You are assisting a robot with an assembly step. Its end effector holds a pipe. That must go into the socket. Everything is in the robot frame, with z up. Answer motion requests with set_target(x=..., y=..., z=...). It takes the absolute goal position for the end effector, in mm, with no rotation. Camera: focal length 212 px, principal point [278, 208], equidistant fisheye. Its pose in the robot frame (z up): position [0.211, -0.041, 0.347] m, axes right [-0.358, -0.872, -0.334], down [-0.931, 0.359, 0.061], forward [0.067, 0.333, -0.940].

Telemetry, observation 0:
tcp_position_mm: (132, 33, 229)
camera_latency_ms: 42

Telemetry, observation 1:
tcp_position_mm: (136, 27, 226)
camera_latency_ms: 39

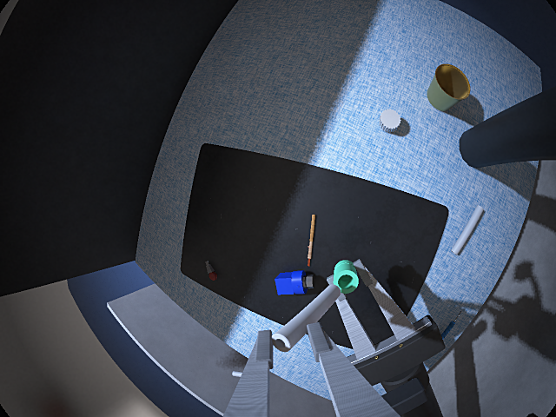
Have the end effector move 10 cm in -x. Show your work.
Now at (136, 27, 226)
Move by (-100, 0, 0)
x: 136 - 100 = 36
y: 27 + 0 = 27
z: 226 + 0 = 226
=> set_target(x=36, y=27, z=226)
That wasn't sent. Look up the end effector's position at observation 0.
(132, 33, 229)
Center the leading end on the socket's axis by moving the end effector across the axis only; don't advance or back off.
set_target(x=135, y=14, z=225)
